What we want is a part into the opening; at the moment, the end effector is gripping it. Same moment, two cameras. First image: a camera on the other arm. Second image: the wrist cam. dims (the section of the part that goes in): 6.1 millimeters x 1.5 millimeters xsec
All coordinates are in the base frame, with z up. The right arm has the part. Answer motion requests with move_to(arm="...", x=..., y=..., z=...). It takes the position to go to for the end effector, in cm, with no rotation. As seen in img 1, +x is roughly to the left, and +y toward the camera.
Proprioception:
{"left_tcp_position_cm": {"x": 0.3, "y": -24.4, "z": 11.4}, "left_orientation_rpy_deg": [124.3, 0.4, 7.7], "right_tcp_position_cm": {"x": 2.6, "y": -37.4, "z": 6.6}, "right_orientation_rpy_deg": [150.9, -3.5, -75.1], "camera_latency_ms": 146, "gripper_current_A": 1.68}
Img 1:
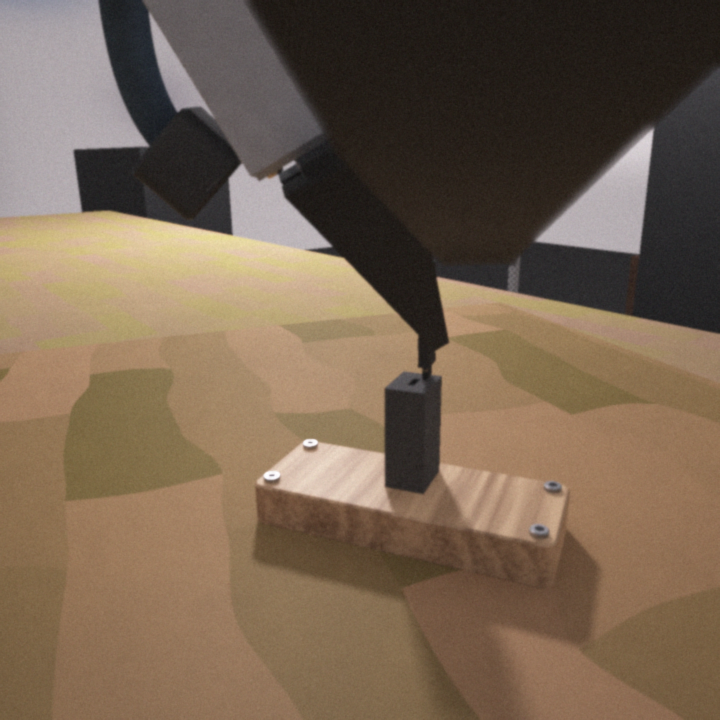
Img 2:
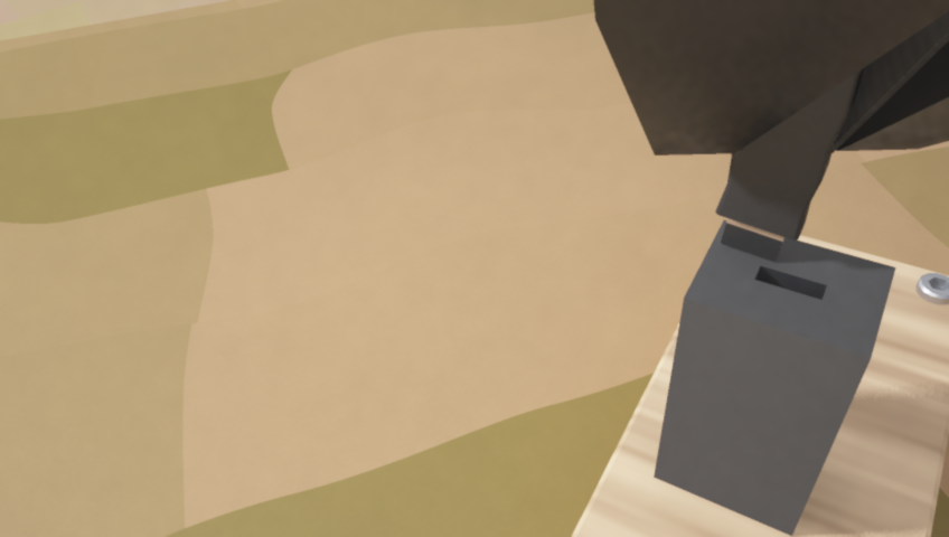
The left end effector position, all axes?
{"x": 0.3, "y": -24.4, "z": 11.4}

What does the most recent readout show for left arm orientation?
[124.3, 0.4, 7.7]
